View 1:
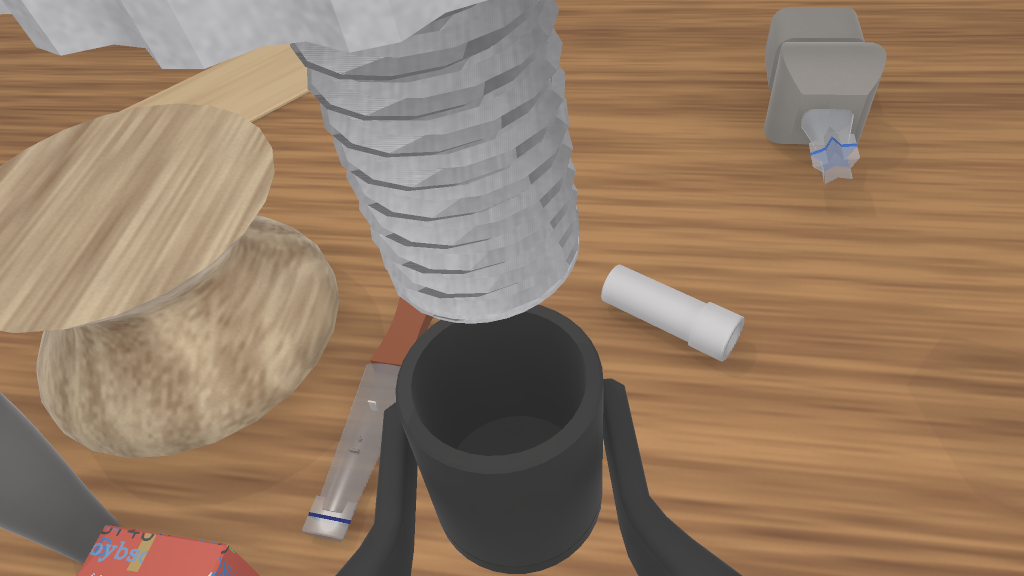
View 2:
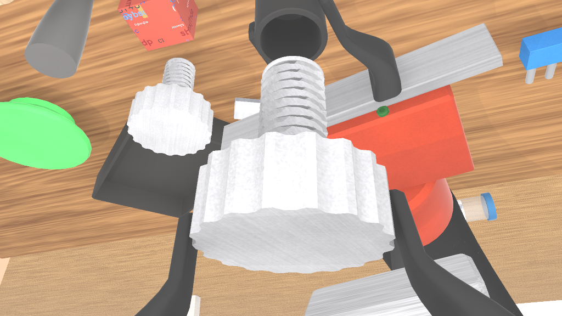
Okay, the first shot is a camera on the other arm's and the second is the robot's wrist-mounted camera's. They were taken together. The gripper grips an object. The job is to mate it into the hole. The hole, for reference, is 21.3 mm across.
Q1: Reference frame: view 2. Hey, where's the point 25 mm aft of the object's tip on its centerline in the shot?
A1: [292, 145]
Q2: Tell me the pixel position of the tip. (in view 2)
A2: [292, 77]
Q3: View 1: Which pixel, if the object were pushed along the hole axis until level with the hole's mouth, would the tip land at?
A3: [504, 365]
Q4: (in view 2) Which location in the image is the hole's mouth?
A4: [290, 40]
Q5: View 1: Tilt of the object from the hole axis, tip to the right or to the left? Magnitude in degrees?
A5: 3.8 degrees right
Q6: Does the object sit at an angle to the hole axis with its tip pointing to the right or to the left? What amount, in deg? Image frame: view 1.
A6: 3.8 degrees right
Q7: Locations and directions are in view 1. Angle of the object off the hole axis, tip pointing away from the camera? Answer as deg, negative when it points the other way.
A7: 1.4
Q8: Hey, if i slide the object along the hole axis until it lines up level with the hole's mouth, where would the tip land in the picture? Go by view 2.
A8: [290, 36]
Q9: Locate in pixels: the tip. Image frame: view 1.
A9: [485, 251]
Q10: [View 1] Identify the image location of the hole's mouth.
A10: [498, 376]
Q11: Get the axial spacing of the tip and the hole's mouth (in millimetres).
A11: 20
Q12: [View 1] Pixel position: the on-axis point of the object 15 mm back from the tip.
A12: [454, 132]
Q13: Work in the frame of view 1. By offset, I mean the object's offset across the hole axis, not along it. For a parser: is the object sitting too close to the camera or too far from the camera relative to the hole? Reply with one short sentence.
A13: It is too far from the camera.
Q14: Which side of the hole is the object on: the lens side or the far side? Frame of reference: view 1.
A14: the far side
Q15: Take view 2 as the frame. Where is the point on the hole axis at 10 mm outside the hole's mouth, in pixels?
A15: [291, 60]
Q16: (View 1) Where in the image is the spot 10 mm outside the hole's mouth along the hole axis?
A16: [488, 324]
